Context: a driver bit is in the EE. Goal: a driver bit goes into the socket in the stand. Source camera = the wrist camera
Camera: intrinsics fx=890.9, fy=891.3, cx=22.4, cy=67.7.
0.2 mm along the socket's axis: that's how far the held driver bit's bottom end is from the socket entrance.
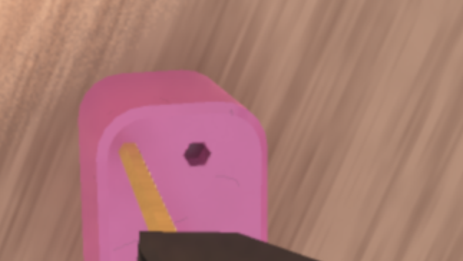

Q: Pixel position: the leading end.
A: (128, 151)
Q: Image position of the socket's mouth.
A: (197, 154)
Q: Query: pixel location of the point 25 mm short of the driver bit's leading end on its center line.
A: (157, 217)
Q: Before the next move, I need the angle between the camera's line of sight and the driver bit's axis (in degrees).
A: 19°
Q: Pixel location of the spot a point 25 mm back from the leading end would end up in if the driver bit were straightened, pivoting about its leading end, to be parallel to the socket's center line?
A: (167, 216)
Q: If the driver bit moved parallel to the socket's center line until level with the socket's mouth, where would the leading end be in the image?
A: (128, 150)
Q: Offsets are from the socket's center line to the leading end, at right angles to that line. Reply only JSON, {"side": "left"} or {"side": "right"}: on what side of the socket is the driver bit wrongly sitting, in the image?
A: {"side": "left"}
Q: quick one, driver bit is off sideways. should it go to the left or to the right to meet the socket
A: to the right
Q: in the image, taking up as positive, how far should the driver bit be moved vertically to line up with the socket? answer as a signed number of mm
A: -0.7 mm
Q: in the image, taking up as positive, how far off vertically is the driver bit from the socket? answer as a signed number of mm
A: +0.7 mm
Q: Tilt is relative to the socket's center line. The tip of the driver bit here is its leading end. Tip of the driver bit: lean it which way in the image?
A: Left
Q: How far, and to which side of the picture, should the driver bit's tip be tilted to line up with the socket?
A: 3° to the left
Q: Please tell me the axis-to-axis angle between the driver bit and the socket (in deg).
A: 3°
